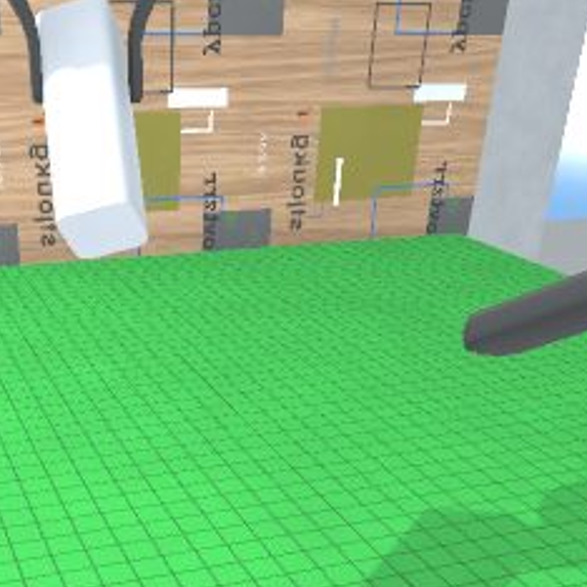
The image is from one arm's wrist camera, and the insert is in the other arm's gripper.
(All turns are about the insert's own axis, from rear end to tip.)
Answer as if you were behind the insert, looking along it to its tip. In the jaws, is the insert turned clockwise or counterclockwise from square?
clockwise
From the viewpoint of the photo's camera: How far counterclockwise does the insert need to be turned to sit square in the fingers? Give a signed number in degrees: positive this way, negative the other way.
-22.0
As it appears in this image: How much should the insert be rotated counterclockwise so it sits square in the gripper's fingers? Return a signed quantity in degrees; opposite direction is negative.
-22.0
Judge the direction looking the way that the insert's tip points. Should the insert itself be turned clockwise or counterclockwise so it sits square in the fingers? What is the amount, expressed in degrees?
counterclockwise, 22.0°
